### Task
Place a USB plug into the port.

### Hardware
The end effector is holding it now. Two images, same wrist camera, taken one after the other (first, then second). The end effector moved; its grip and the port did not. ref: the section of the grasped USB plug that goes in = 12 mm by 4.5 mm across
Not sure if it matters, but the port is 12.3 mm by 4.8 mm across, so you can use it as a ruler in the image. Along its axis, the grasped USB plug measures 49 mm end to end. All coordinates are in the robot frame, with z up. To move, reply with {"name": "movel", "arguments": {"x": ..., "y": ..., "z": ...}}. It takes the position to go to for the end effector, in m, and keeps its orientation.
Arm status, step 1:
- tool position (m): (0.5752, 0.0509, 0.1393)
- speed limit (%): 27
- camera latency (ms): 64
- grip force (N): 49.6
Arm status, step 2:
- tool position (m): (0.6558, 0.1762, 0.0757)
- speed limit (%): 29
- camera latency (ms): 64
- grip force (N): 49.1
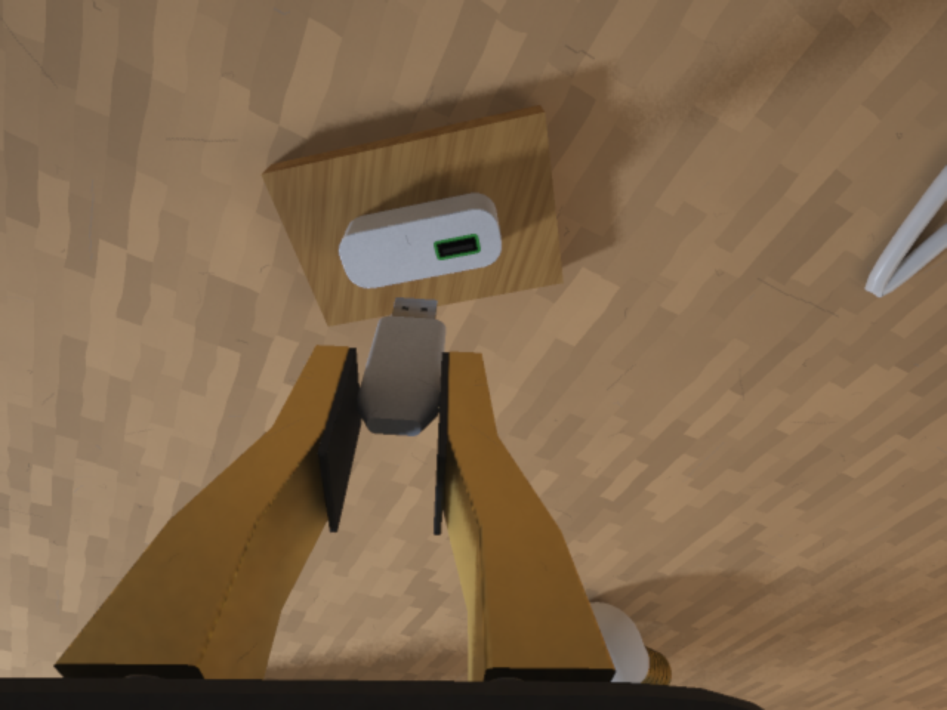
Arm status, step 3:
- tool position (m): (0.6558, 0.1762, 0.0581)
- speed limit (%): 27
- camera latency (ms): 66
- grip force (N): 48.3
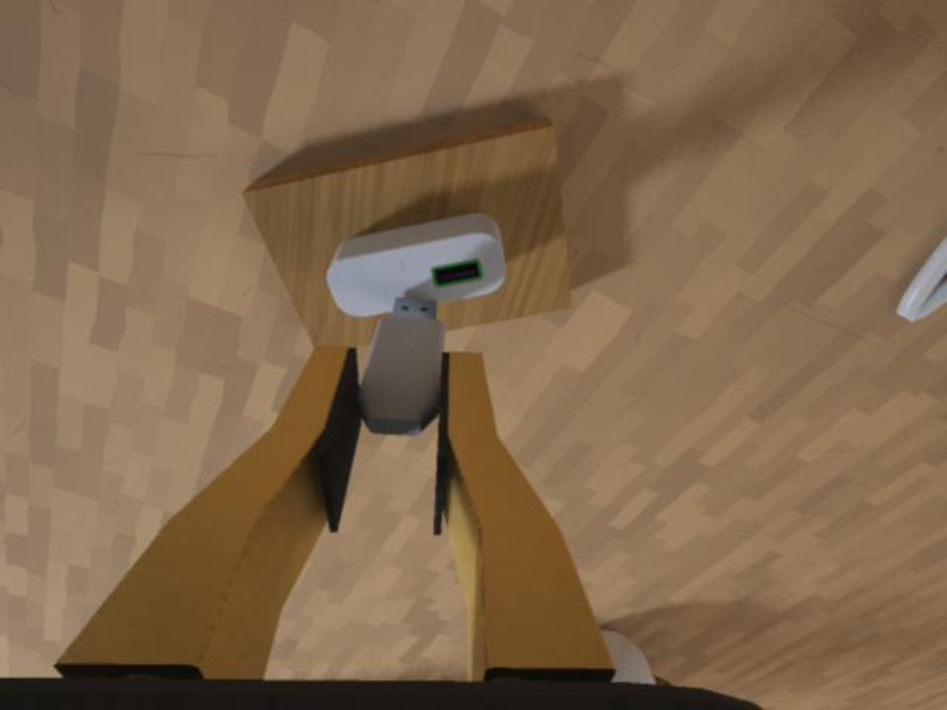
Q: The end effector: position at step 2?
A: (0.6558, 0.1762, 0.0757)
